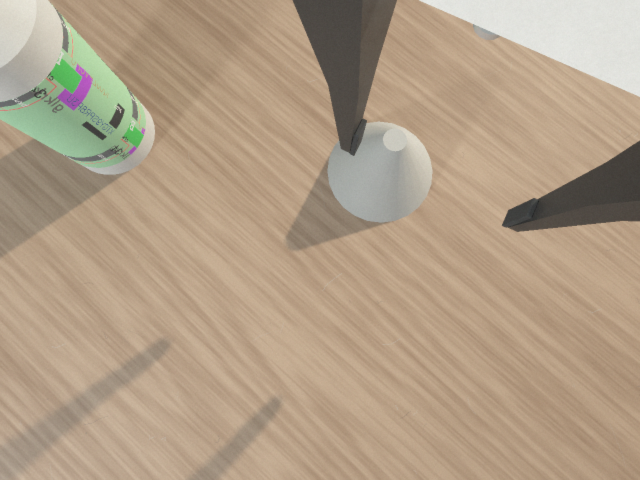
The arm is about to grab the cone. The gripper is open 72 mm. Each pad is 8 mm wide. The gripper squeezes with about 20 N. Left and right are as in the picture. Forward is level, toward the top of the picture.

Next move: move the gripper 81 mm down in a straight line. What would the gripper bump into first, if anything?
Nothing
